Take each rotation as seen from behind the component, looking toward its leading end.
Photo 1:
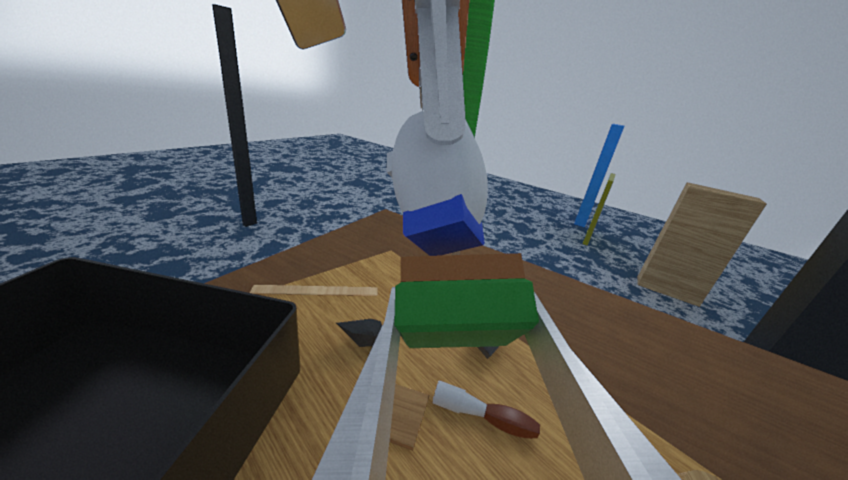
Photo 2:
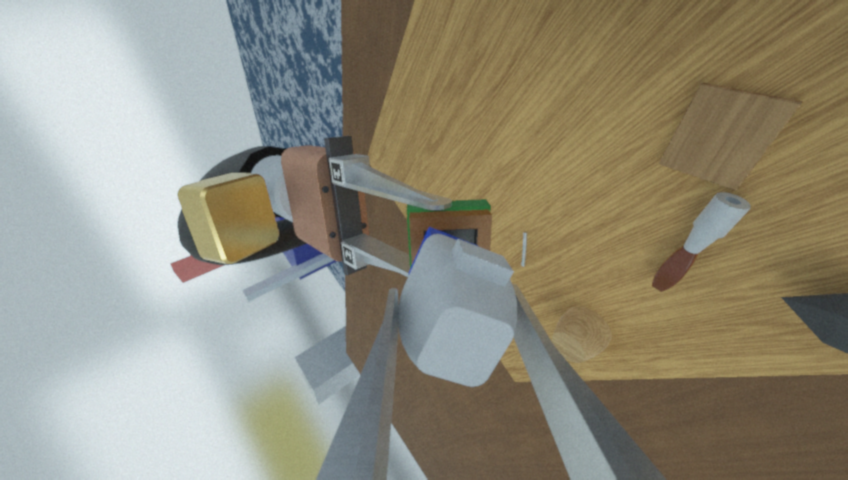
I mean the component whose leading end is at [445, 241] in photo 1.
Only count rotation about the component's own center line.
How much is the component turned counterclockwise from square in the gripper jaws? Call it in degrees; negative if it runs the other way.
-24.9
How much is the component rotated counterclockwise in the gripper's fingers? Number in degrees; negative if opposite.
-24.9
